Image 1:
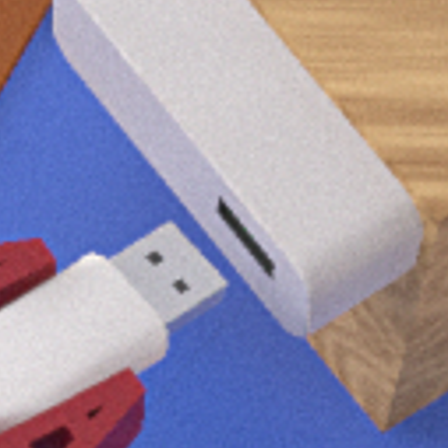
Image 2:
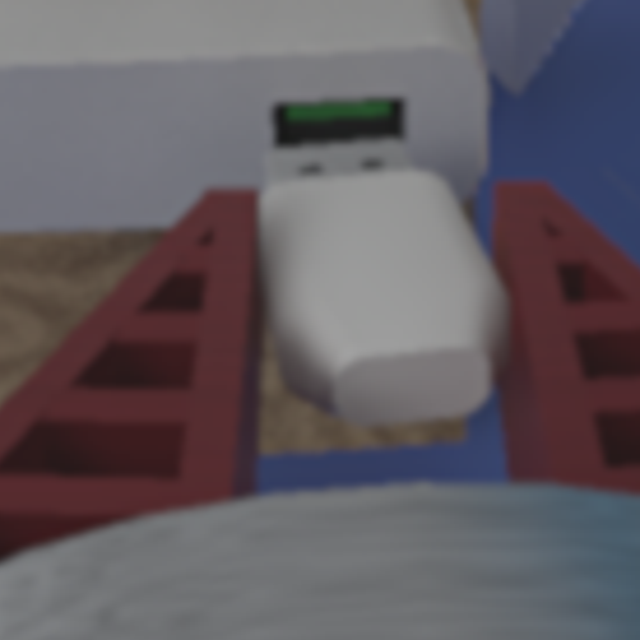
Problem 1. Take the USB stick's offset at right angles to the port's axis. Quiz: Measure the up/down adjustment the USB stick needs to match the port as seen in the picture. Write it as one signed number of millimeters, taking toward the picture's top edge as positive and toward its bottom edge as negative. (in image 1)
-0.9 mm
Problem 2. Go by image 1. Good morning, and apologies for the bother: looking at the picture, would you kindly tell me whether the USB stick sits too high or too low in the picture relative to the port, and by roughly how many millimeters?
Too high, by 0.9 mm
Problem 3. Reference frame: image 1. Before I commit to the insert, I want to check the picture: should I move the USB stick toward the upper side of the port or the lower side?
Move it toward the lower side in the picture.
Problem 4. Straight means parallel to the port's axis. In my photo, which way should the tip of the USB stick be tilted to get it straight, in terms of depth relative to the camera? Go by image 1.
Toward the camera
